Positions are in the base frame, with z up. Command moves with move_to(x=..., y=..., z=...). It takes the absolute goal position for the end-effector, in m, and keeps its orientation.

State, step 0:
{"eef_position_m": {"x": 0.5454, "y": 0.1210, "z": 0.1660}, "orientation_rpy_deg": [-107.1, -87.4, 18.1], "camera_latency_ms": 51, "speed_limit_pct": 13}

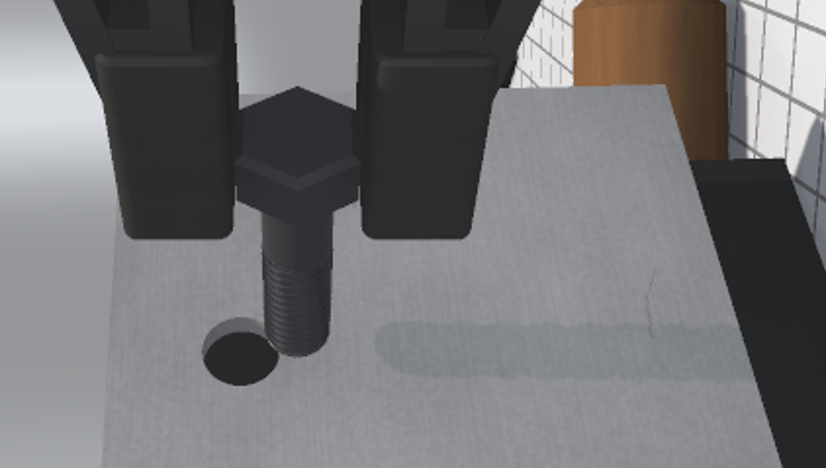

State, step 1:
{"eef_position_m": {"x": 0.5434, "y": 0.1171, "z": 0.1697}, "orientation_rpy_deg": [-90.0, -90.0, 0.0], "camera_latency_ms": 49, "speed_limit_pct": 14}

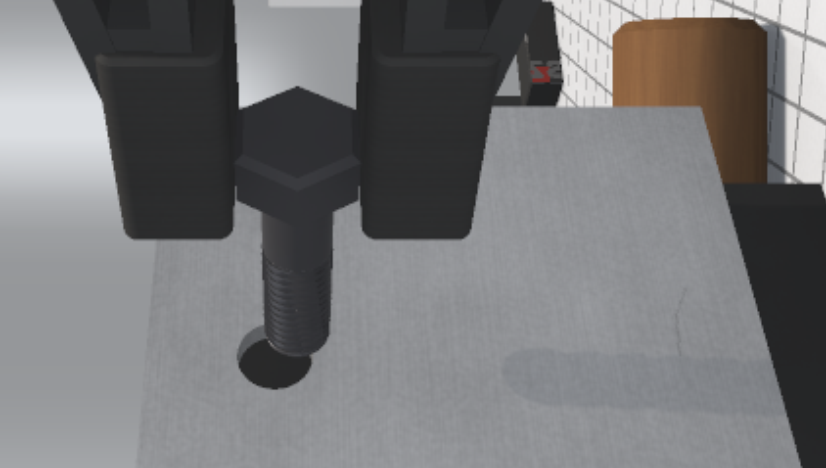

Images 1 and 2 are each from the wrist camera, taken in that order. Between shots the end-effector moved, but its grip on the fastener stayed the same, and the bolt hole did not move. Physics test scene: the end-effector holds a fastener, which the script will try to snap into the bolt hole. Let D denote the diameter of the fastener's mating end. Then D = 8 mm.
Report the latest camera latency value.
49 ms
